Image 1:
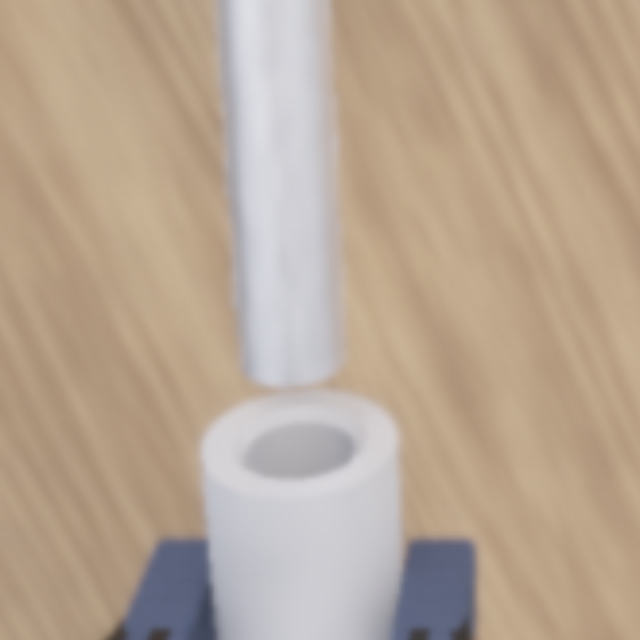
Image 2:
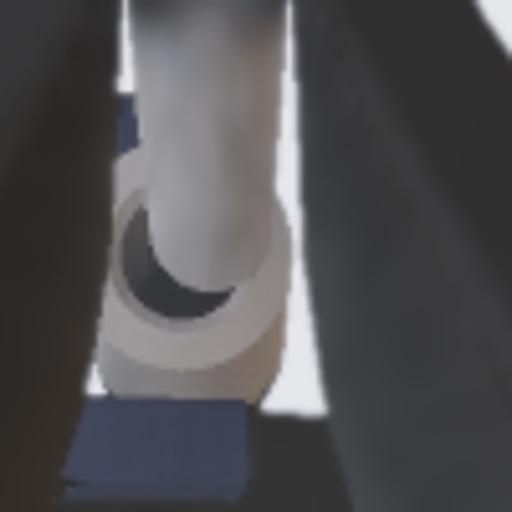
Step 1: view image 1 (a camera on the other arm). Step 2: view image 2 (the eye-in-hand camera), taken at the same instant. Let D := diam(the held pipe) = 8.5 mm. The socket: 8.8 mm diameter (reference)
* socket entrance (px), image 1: (299, 441)
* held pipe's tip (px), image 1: (293, 358)
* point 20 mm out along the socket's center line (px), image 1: (285, 217)
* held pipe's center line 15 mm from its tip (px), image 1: (283, 189)
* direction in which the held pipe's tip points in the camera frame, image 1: [0.00, 0.94, 0.34]
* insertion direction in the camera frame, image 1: [0.00, 0.94, 0.35]
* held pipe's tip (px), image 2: (211, 225)
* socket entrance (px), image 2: (182, 251)
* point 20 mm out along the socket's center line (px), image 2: (178, 190)
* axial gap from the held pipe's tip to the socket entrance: 6.4 mm
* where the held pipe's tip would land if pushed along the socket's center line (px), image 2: (212, 244)
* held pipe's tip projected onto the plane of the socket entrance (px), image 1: (297, 427)
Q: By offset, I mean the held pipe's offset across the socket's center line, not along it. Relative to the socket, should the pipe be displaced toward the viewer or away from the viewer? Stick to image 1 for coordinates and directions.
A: Toward the viewer
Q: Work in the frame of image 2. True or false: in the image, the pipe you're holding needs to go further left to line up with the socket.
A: True
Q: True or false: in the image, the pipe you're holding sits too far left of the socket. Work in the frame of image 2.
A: False
